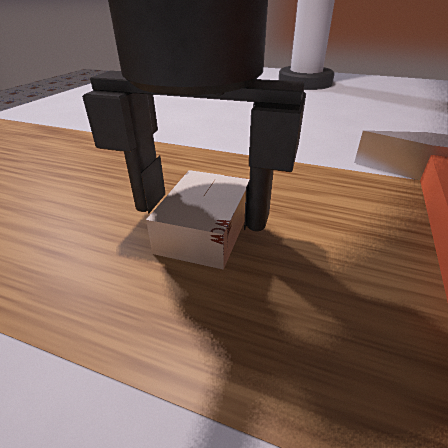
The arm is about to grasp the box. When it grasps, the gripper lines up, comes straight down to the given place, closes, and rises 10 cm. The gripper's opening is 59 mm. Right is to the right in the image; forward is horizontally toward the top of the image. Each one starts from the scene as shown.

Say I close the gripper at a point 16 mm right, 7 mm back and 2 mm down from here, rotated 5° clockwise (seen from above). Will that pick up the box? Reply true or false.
false

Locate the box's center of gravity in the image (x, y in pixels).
(204, 214)

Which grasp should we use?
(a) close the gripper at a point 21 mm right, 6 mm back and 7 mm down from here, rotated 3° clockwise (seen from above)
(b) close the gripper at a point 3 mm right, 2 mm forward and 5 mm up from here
(b)
